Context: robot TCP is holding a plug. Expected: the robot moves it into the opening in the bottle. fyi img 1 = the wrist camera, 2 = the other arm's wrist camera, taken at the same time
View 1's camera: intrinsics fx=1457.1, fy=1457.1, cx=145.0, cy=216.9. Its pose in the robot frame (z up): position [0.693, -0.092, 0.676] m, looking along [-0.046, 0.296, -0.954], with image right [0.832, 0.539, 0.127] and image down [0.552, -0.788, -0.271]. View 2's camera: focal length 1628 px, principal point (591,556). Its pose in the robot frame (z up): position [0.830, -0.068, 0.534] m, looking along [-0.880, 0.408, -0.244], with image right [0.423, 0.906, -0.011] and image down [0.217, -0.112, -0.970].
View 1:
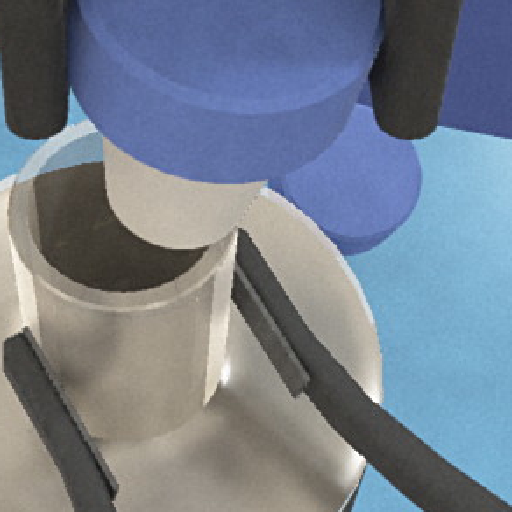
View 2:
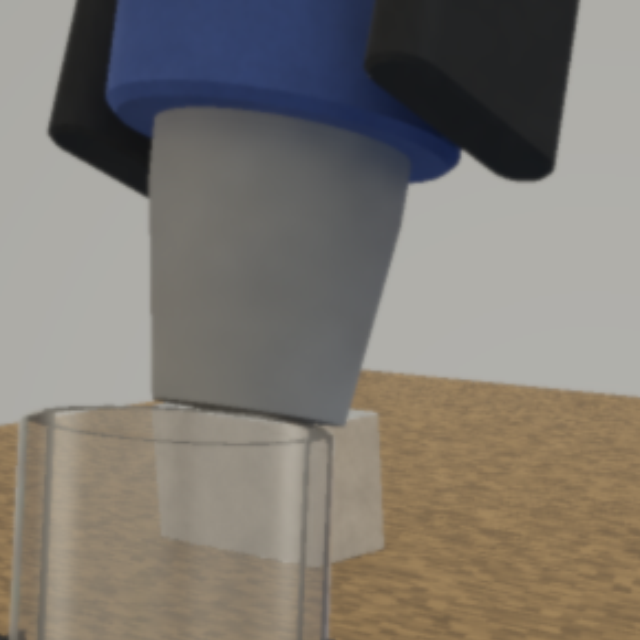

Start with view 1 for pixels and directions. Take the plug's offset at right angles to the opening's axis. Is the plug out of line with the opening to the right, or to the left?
right

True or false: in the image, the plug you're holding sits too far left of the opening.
False

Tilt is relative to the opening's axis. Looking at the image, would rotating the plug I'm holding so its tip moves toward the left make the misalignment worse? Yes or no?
Yes

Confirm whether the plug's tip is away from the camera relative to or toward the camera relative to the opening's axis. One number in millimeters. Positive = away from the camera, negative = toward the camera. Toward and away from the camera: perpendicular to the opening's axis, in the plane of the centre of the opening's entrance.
2.1

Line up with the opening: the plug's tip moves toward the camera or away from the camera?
Toward
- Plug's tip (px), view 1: (177,187)
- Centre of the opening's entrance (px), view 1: (123,207)
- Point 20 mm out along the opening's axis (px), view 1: (120,109)
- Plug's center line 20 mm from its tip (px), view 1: (204,88)
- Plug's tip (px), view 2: (249,413)
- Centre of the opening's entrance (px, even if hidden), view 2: (181,427)
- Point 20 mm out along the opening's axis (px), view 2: (190,209)
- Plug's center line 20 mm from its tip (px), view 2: (278,191)
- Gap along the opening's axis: 1.2 mm
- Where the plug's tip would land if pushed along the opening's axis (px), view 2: (248,426)
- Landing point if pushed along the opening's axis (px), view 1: (176,193)
